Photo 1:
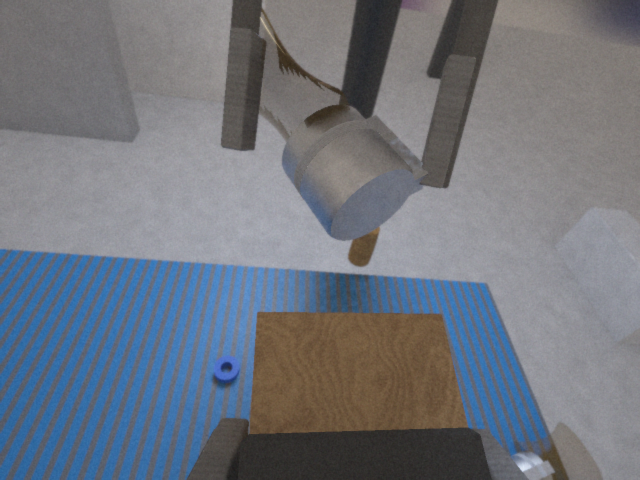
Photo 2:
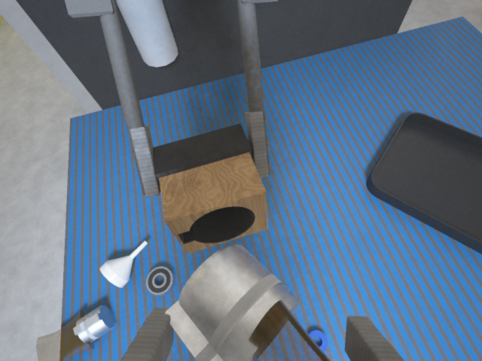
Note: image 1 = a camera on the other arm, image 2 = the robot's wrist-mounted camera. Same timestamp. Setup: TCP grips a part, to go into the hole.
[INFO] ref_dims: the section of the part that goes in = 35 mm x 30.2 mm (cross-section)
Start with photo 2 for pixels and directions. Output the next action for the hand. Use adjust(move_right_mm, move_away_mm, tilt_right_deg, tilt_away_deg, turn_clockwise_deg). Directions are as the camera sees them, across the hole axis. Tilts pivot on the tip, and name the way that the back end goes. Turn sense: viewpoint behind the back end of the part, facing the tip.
adjust(9.5, 22.3, -28, 1, -8)
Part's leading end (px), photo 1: (373, 207)
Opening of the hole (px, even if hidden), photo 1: (339, 336)
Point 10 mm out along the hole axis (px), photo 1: (337, 304)
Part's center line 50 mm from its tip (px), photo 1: (291, 106)
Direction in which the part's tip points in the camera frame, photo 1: [0.50, 0.75, -0.44]
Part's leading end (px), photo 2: (211, 275)
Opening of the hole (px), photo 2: (223, 226)
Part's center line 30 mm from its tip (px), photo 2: (274, 343)
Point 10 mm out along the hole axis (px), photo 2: (228, 244)
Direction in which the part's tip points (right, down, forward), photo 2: [-0.70, -0.54, 0.47]
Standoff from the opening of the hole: 30.1 mm
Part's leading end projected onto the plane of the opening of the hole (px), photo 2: (196, 207)
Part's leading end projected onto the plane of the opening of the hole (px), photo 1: (387, 305)
